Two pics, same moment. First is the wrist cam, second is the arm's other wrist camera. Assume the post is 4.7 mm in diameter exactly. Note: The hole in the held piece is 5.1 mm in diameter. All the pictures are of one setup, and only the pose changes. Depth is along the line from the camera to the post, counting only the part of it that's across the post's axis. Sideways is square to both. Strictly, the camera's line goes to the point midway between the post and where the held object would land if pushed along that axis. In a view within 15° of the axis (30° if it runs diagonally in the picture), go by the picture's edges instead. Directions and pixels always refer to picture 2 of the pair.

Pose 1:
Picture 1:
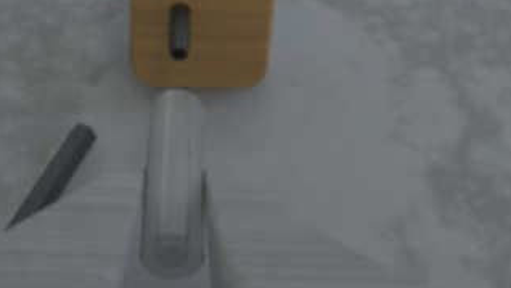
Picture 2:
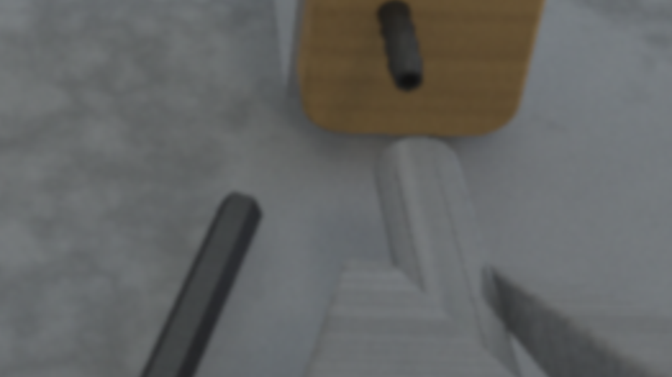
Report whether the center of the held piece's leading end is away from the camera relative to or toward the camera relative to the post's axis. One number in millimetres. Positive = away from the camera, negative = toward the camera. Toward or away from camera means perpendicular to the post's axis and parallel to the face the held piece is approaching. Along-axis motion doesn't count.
4.4
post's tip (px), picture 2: (408, 81)
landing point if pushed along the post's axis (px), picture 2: (402, 108)

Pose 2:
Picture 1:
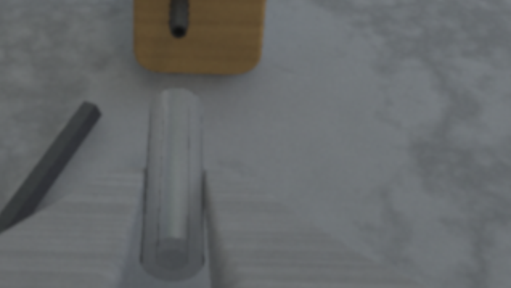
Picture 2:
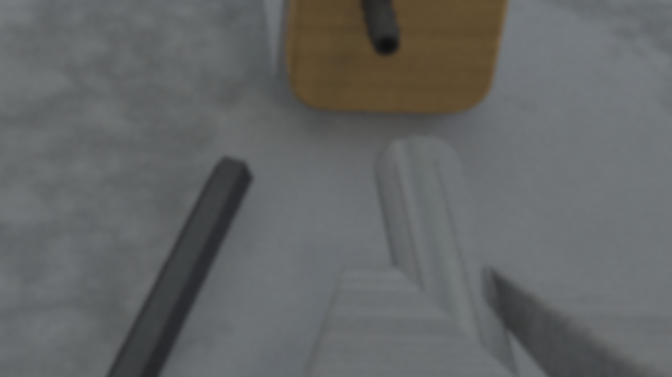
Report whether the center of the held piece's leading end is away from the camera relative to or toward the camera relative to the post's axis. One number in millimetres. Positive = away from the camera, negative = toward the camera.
0.0
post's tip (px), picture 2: (386, 45)
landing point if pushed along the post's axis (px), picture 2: (386, 45)

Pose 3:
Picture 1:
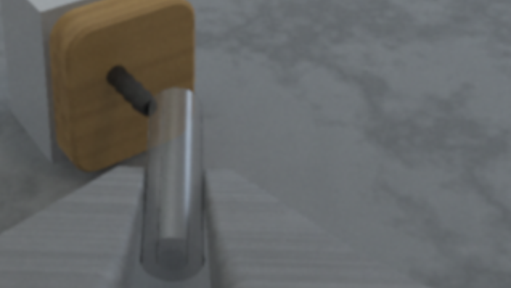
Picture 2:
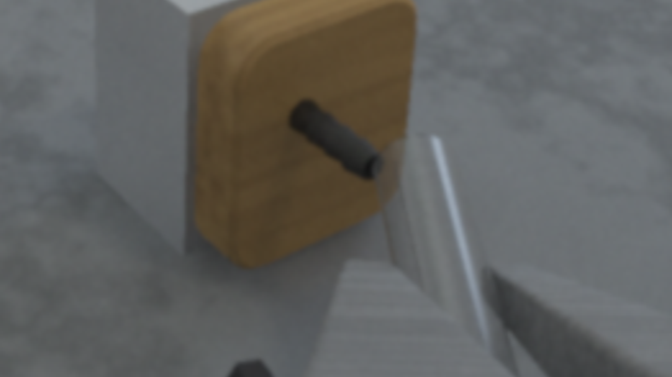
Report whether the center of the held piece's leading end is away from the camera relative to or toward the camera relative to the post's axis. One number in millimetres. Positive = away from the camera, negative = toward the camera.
2.9
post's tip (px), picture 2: (372, 167)
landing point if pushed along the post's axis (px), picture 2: (399, 154)
